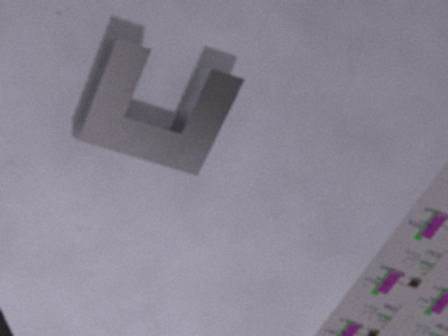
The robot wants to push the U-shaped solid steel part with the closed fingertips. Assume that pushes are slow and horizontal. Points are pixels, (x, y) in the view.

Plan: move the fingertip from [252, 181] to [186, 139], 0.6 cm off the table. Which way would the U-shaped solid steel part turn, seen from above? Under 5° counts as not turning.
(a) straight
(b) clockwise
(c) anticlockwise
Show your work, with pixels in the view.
In the view, it goes mostly left.
The center of mass is at [150, 116].
The push's line passes through the center of mass.
Pushing left, through the center of mass, slides it with almost no turn.
Answer: a
